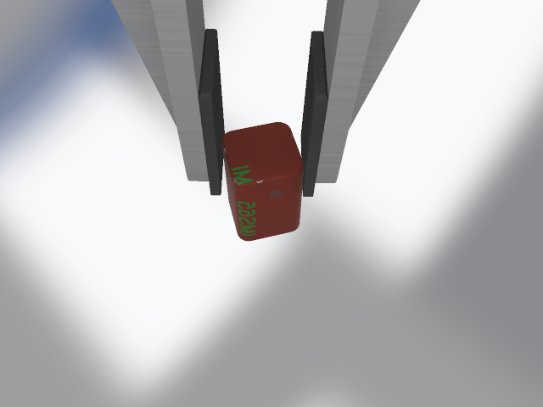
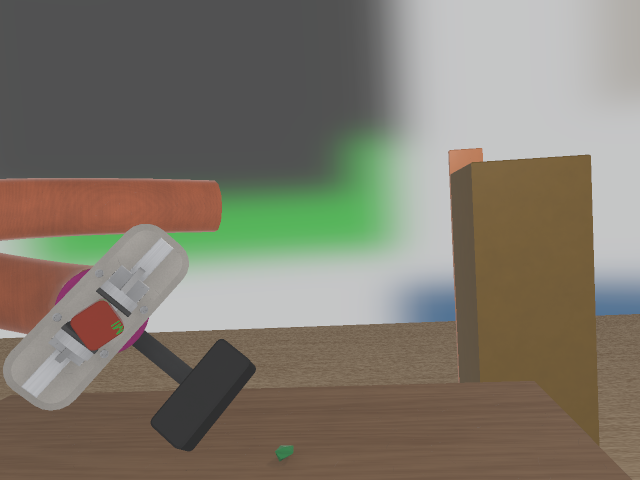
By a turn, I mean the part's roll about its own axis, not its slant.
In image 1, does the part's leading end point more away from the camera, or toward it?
away

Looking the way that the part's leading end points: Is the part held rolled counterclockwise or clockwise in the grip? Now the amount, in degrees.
counterclockwise, 15 deg

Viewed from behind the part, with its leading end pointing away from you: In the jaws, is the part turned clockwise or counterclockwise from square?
counterclockwise

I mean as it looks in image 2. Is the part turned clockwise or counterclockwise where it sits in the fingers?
clockwise

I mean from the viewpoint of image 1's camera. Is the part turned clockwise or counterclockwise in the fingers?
counterclockwise
